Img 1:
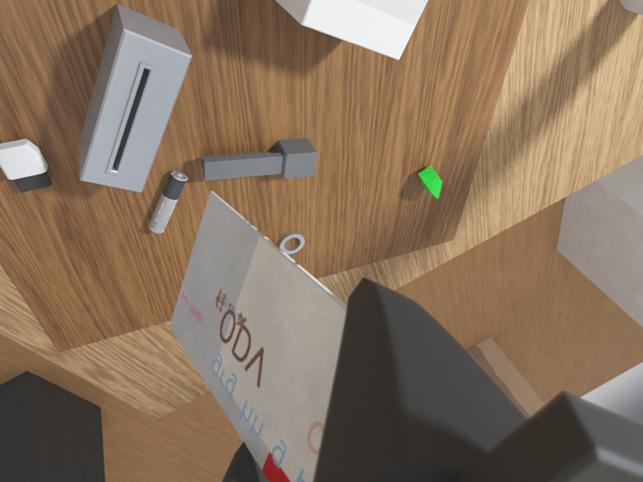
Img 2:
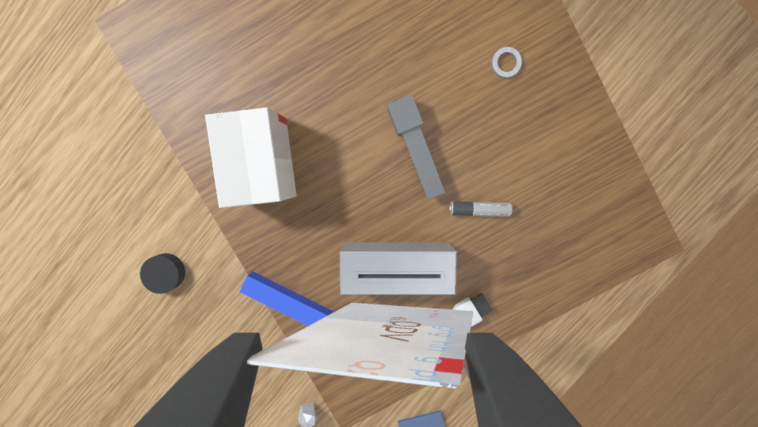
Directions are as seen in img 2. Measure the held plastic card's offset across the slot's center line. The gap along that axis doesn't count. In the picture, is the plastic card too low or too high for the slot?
It's too high in the picture.
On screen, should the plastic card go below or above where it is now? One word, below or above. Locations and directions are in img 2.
below
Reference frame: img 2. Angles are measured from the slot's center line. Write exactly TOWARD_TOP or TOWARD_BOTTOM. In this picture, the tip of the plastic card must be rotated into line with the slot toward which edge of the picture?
TOWARD_TOP
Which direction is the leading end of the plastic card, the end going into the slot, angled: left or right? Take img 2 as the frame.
right
